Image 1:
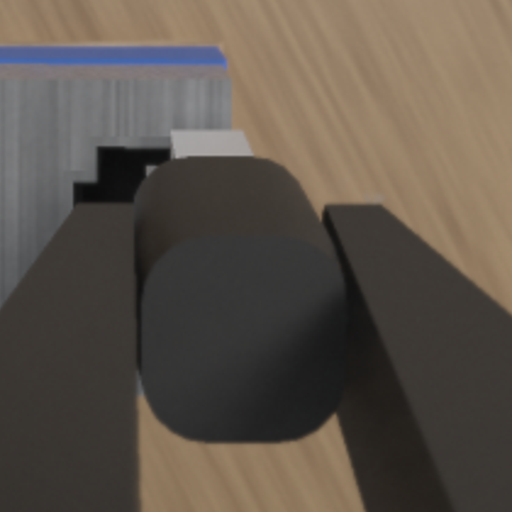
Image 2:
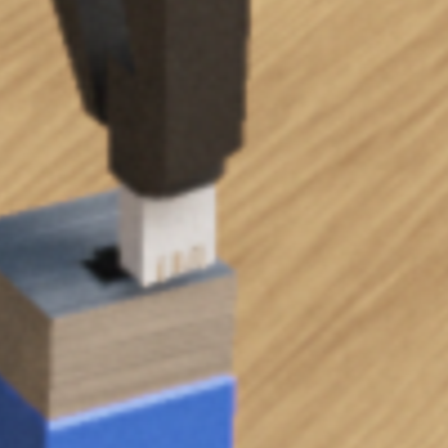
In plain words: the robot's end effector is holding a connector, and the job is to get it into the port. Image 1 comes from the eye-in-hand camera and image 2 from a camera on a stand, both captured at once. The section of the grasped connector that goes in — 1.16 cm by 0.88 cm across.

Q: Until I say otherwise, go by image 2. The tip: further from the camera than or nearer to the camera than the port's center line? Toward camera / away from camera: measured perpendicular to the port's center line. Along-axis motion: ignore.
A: nearer

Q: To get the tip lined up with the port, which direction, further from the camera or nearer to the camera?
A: further

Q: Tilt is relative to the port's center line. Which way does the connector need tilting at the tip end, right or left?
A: Left

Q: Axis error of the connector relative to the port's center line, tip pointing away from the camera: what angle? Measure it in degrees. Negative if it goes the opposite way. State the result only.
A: 4.2

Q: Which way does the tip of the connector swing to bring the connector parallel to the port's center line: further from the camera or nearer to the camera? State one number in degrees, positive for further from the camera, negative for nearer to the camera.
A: -4.2
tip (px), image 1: [205, 192]
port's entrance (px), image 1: [135, 212]
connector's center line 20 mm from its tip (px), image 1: [225, 266]
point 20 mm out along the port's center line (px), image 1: [130, 266]
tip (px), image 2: [167, 264]
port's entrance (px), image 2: [128, 264]
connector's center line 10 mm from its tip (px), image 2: [167, 203]
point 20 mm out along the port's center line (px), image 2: [134, 137]
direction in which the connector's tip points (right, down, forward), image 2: [0.03, 0.87, 0.49]
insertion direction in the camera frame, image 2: [-0.03, 0.90, 0.43]
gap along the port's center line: 2.6 mm
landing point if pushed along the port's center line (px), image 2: [167, 280]
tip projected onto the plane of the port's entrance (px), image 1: [204, 186]
